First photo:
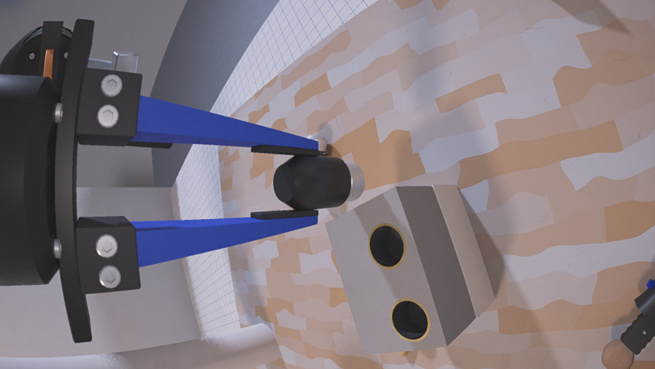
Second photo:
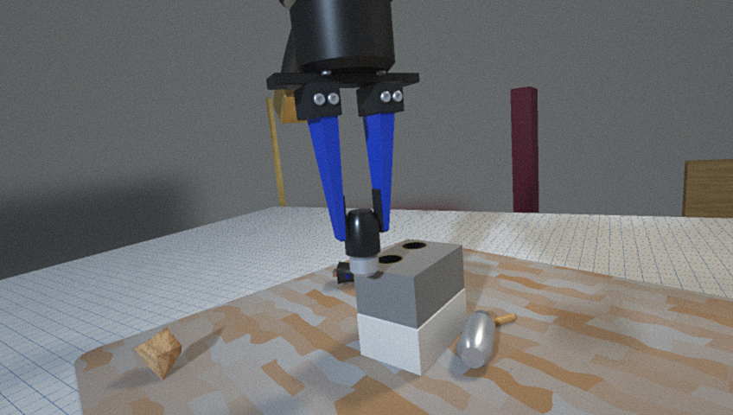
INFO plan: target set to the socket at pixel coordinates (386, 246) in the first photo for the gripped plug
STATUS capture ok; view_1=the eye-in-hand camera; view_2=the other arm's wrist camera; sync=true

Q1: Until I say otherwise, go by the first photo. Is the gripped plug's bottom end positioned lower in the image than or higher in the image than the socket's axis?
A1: Higher
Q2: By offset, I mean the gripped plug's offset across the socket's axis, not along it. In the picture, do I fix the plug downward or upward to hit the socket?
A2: Fix it downward in the picture.
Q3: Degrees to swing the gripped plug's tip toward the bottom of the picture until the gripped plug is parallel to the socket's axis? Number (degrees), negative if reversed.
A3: 1.5
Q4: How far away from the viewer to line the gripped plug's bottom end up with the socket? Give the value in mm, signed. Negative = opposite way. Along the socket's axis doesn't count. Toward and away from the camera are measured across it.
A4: -13.5
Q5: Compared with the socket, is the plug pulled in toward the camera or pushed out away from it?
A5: Pushed out
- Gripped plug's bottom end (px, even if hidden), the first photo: (353, 181)
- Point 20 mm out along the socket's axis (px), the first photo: (356, 253)
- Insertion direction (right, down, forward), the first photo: [0.72, 0.01, 0.69]
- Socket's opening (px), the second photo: (389, 259)
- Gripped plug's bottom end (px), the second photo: (364, 273)
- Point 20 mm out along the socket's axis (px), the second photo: (386, 231)
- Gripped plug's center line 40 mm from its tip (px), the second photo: (360, 211)
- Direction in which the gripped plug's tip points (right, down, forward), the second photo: [0.07, 0.98, 0.16]
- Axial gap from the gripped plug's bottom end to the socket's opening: 1.9 mm
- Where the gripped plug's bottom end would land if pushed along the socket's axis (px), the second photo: (365, 276)
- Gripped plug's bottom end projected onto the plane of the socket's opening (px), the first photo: (356, 181)
